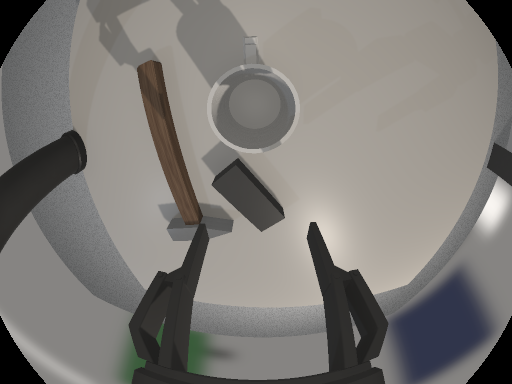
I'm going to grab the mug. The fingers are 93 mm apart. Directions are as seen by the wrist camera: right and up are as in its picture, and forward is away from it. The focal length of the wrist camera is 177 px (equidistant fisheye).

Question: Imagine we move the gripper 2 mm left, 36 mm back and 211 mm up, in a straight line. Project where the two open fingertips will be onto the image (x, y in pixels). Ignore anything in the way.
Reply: (210, 24) and (300, 22)

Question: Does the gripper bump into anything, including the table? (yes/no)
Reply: no
